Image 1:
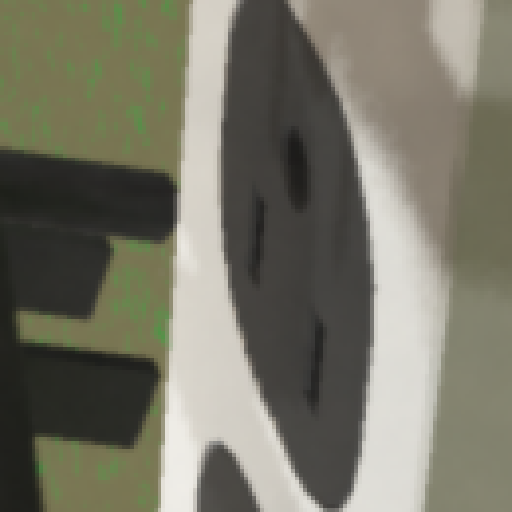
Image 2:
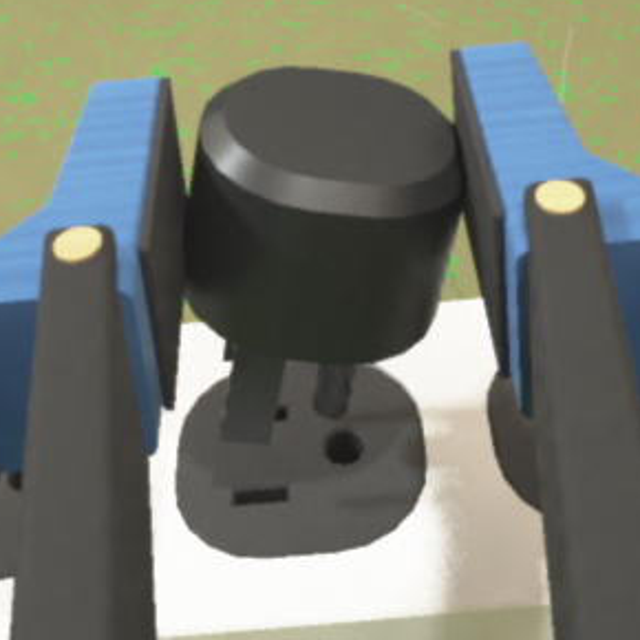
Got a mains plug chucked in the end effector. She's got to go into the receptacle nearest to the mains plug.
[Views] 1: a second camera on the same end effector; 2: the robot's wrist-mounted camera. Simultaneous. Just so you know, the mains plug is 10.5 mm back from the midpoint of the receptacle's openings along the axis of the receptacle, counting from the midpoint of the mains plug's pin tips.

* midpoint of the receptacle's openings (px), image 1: [288, 236]
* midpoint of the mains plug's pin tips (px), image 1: [144, 279]
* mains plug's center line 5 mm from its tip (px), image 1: [74, 269]
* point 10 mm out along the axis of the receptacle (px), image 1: [144, 245]
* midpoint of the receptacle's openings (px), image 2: [300, 449]
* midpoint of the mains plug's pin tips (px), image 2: [284, 403]
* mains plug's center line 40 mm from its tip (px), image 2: [335, 143]
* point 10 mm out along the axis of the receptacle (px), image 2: [293, 392]
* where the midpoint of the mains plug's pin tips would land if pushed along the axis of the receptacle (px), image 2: [291, 463]
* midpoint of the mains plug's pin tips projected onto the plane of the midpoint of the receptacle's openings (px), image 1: [297, 269]
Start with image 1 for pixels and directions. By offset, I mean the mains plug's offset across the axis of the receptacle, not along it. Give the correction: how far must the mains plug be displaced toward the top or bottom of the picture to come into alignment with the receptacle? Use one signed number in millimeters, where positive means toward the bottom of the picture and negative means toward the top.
-2.2 mm
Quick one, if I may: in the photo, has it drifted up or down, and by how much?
Down, 2.2 mm
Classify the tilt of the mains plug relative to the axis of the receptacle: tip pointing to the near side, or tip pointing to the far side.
far side
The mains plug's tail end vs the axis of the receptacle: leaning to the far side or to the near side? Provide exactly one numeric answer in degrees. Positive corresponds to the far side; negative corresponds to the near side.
-9
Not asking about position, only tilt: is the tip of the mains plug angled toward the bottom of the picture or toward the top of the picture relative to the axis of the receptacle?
down
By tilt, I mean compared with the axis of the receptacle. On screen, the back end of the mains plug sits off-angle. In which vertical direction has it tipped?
Up
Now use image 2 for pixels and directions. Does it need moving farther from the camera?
Yes.
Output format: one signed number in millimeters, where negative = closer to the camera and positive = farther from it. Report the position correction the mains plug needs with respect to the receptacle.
2.0
